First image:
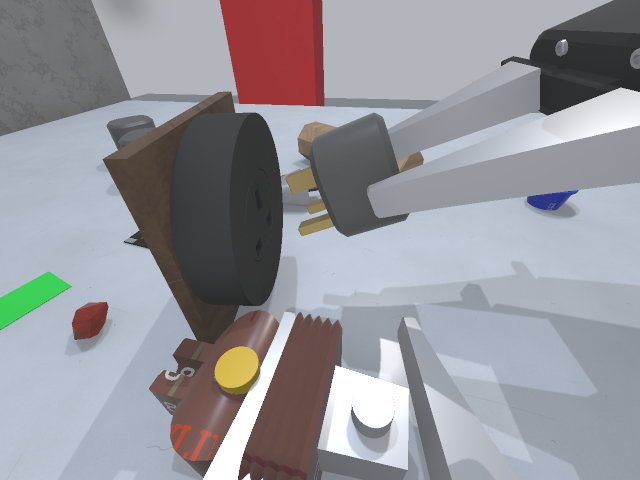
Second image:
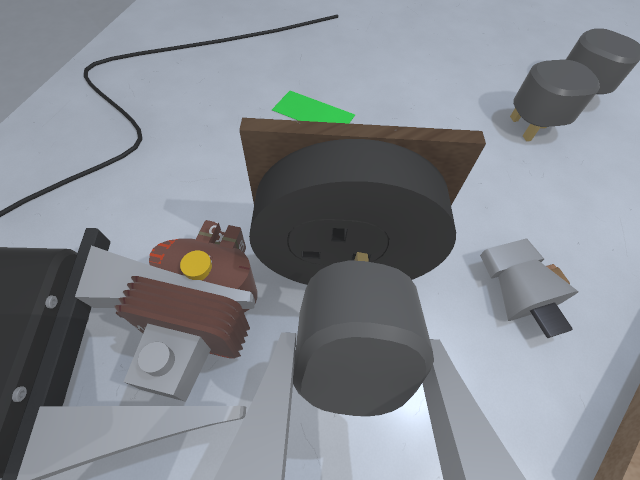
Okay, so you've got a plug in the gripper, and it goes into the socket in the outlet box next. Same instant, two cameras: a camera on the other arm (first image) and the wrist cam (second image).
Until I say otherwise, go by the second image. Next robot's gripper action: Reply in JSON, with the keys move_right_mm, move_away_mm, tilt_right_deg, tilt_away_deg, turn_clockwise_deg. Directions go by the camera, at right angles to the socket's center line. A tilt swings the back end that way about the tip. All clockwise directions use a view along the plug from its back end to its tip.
{"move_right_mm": -6.7, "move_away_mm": 3.2, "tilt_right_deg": -1, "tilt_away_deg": 21, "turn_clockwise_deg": -9}
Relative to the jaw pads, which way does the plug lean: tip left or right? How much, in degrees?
1° right
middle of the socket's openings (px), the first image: (261, 214)
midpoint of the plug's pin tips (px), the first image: (296, 200)
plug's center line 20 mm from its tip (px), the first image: (338, 185)
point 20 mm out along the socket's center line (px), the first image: (305, 215)
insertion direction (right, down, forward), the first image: [-1.00, -0.01, 0.07]
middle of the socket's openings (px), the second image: (337, 245)
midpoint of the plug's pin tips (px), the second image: (354, 274)
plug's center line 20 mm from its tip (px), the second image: (356, 314)
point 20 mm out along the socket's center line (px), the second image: (337, 289)
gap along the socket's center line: 15.4 mm
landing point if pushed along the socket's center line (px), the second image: (353, 241)
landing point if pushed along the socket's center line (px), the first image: (263, 200)
